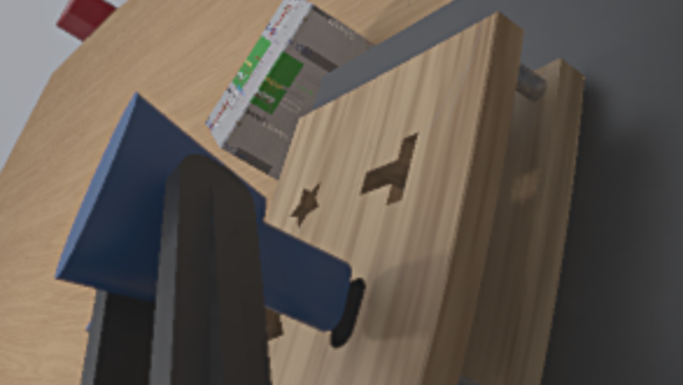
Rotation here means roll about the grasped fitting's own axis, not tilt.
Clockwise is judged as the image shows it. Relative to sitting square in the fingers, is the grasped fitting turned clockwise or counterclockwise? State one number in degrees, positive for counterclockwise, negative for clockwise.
-29
